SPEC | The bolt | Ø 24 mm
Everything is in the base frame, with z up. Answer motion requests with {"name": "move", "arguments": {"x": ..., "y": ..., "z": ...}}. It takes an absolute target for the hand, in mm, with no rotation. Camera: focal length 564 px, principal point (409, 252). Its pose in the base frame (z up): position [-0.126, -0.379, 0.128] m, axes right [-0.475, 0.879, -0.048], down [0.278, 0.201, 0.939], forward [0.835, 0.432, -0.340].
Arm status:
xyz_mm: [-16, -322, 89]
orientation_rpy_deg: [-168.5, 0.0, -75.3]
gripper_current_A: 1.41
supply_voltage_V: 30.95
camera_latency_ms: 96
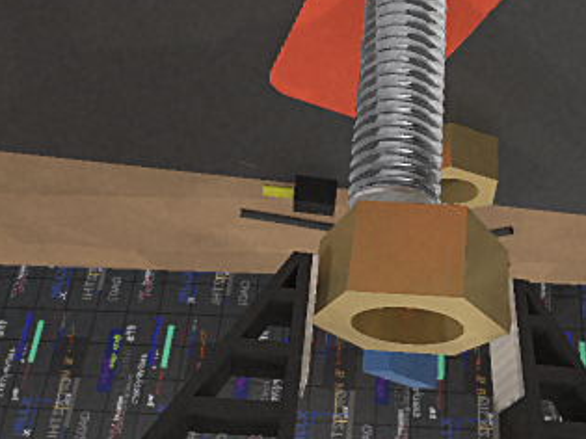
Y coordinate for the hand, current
-322 mm
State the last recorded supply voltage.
30.95 V
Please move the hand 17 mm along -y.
{"name": "move", "arguments": {"x": -16, "y": -339, "z": 89}}
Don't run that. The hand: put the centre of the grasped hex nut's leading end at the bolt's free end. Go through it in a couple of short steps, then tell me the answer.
Now at [-16, -322, 89]
Move by [7, -3, -11]
x: -16 + 7 = -9
y: -322 - 3 = -325
z: 89 - 11 = 78
Final answer: {"name": "move", "arguments": {"x": -9, "y": -325, "z": 78}}
